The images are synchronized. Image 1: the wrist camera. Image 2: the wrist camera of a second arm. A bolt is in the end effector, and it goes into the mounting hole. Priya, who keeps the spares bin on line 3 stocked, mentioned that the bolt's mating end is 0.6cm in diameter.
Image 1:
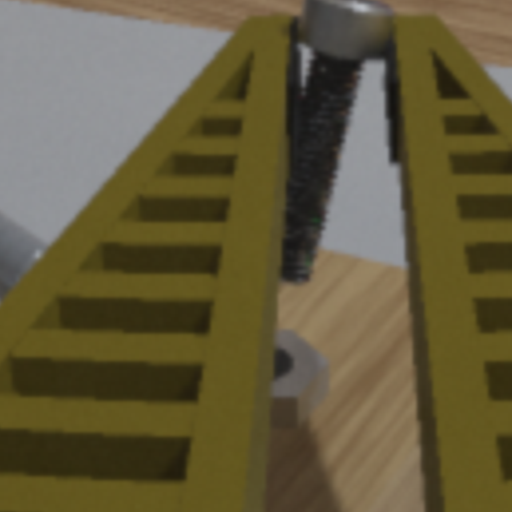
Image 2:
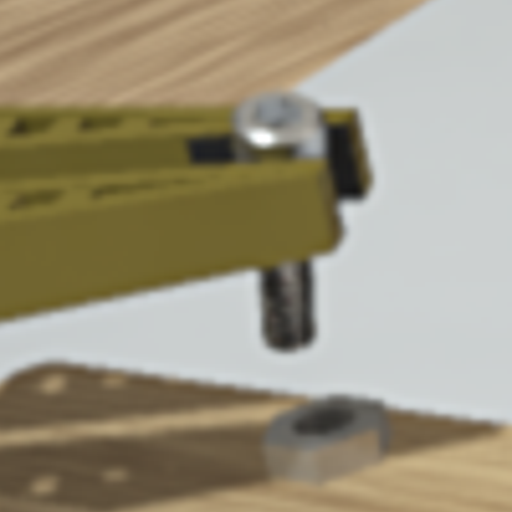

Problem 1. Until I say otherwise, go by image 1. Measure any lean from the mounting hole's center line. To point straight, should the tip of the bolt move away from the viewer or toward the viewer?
away

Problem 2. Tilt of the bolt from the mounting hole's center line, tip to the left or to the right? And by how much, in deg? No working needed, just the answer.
15° left

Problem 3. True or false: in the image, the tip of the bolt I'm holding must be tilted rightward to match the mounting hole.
True
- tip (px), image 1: (283, 275)
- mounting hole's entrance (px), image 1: (261, 363)
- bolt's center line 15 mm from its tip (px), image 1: (317, 140)
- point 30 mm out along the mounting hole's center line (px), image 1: (252, 117)
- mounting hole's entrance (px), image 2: (323, 421)
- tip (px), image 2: (289, 337)
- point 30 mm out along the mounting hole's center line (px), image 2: (264, 176)
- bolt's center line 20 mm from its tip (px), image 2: (282, 192)
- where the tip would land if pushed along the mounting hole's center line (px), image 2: (312, 432)
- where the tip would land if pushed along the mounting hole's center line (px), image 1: (285, 366)
